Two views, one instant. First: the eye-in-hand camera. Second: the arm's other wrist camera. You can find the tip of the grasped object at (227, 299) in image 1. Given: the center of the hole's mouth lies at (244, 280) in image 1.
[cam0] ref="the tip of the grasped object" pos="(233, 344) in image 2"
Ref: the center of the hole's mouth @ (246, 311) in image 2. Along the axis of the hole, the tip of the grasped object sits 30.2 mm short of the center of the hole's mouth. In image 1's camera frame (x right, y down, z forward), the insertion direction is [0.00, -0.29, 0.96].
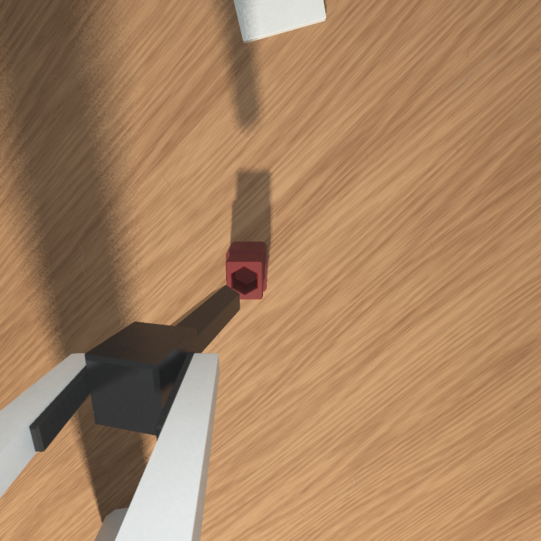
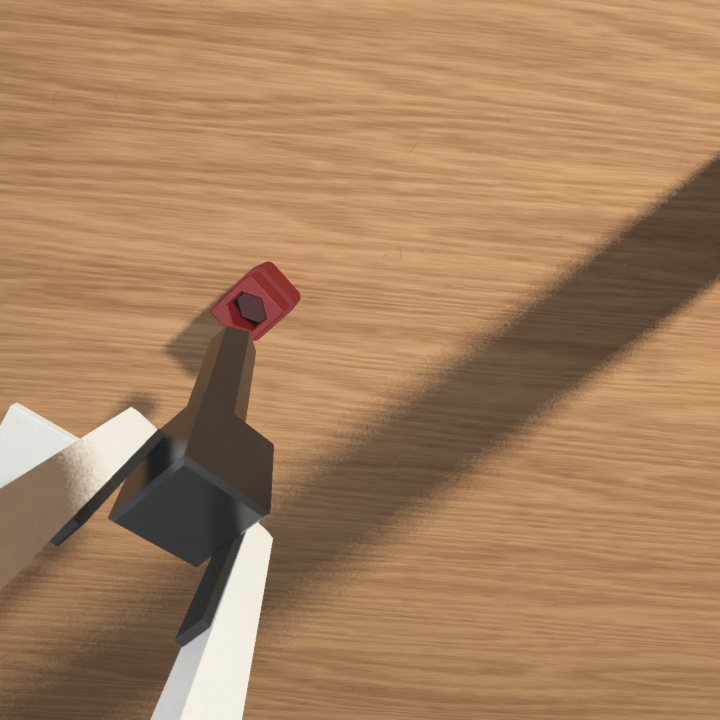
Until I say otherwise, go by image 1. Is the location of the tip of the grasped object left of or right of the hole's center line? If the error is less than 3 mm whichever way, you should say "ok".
Left
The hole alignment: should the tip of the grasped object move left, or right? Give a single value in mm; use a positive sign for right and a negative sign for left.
6
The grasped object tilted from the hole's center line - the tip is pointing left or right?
Right
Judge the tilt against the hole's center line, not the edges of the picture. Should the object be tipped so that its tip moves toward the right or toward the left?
Its tip should move toward the left.
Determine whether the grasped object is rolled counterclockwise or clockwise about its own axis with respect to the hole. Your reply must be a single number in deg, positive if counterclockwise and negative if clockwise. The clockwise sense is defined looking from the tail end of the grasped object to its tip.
0
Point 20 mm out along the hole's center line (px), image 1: (241, 294)
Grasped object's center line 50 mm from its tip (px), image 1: (169, 353)
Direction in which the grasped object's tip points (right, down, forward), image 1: [0.24, -0.25, 0.94]
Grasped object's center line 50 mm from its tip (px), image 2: (209, 441)
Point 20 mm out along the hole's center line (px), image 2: (232, 323)
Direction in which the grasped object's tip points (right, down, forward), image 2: [-0.13, -0.47, 0.87]
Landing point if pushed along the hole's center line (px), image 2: (254, 324)
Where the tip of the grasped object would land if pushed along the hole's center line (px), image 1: (233, 278)
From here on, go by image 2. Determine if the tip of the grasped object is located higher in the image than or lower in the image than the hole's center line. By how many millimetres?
Lower, 5 mm
